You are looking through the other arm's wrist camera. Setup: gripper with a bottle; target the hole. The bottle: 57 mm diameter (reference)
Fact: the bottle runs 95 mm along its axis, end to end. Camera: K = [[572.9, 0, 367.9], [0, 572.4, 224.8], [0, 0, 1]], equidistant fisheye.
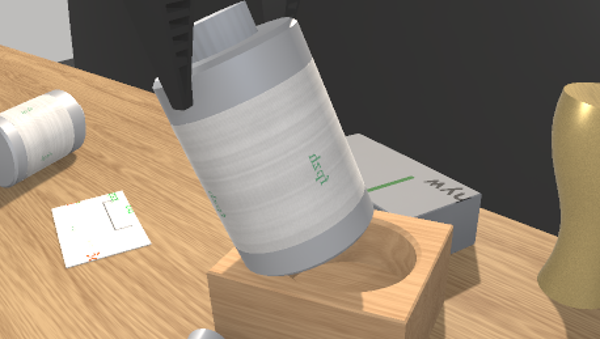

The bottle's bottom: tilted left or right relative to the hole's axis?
Right
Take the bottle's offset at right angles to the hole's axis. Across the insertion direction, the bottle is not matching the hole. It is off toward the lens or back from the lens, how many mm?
Toward the lens, 7 mm.
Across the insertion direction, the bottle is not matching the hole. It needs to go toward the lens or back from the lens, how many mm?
Back from the lens, 7 mm.
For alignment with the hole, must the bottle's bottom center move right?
Yes
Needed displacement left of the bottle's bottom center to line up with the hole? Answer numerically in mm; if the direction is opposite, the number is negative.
-16
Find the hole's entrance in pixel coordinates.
(348, 249)
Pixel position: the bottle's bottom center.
(309, 235)
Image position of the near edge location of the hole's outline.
(350, 289)
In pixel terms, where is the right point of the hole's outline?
(416, 249)
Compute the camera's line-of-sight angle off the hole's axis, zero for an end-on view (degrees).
58
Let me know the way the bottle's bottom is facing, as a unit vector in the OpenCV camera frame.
[0.34, 0.82, 0.46]
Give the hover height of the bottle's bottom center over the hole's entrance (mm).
11
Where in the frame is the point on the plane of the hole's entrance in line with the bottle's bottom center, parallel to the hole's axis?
(310, 258)
